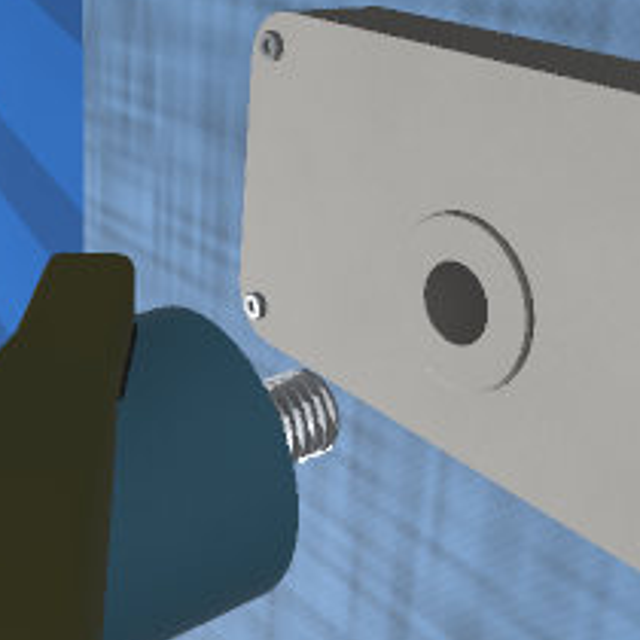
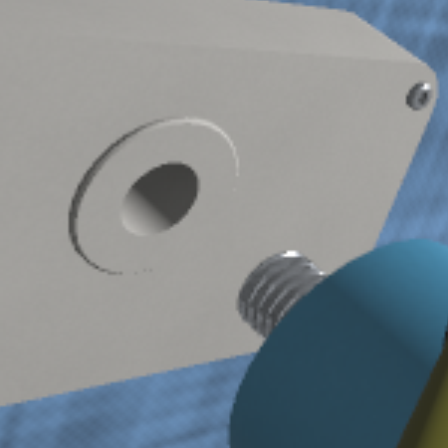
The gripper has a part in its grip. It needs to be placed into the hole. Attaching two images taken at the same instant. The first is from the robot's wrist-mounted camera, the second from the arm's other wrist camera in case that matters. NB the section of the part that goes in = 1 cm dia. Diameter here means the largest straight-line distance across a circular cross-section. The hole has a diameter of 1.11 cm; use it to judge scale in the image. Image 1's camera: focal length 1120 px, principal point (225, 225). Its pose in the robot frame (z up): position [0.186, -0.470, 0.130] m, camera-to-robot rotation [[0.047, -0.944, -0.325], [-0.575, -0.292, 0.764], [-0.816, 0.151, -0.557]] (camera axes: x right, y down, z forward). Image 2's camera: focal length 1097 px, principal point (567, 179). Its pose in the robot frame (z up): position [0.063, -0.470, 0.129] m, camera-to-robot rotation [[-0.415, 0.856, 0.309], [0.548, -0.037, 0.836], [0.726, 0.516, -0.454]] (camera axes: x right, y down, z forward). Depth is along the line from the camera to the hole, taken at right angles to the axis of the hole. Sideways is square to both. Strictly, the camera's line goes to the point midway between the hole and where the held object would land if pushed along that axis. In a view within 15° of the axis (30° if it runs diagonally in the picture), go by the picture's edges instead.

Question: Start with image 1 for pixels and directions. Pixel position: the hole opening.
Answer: (455, 303)
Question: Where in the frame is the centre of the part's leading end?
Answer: (312, 409)
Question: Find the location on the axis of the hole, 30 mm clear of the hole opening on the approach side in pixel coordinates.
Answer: (269, 353)
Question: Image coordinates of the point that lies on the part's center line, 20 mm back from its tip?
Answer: (166, 464)
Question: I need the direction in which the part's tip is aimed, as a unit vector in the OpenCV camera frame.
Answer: [0.79, -0.19, 0.58]
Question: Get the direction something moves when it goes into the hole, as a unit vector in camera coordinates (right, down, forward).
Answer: [0.82, -0.15, 0.56]
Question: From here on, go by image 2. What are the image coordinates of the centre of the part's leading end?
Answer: (273, 286)
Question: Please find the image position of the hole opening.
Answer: (160, 199)
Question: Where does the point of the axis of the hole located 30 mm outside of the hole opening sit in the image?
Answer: (303, 333)
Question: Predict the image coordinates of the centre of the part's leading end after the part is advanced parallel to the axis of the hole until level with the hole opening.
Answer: (140, 163)
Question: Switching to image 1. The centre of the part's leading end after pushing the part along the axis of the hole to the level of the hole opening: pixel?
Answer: (478, 356)
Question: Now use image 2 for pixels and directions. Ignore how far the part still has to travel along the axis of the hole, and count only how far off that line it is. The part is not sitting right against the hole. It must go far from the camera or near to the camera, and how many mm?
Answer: Far from the camera, by 7 mm.
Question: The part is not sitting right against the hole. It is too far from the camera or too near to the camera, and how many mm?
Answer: Too near to the camera, by 7 mm.
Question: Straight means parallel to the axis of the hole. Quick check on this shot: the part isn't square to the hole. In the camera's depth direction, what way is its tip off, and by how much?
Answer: Away from the camera, 3°
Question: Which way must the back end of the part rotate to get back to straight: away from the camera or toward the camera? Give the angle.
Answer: Away from the camera, 3°
